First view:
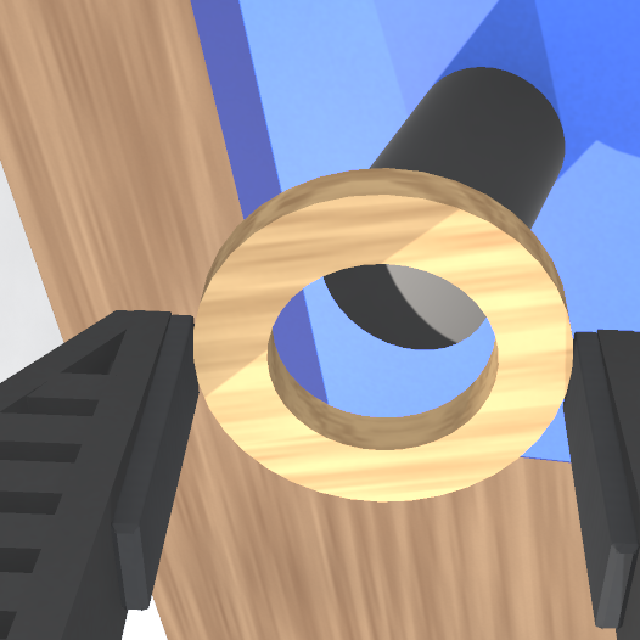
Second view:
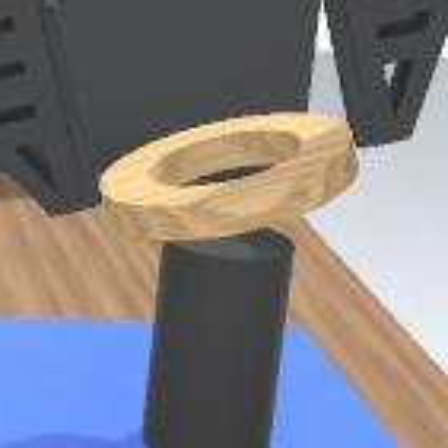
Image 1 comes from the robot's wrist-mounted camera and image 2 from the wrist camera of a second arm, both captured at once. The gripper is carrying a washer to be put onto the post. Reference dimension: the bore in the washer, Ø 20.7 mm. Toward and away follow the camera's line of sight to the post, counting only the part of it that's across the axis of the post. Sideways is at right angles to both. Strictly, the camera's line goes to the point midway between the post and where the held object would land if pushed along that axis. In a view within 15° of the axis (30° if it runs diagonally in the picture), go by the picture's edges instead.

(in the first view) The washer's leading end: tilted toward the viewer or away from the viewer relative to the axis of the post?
Away
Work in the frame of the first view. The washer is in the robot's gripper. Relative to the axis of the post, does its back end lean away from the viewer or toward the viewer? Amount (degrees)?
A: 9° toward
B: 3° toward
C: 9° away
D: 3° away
A
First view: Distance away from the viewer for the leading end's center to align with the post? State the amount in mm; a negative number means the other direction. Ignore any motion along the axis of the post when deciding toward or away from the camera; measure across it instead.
-2.7
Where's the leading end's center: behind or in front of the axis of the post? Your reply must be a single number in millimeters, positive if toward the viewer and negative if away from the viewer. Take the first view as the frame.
-2.7
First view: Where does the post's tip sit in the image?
[404, 274]
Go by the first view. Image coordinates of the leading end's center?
[384, 330]
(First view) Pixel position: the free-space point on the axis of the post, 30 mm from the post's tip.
[276, 478]
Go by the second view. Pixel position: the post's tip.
[228, 238]
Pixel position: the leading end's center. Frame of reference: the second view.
[232, 192]
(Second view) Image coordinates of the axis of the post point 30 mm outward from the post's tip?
[255, 13]
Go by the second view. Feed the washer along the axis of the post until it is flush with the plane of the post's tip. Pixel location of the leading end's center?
[227, 231]
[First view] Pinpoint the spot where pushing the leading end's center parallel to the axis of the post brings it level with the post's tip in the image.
[403, 299]
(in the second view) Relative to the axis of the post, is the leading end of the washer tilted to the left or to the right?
Right
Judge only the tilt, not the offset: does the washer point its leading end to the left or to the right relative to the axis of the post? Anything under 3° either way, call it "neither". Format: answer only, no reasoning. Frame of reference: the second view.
Right
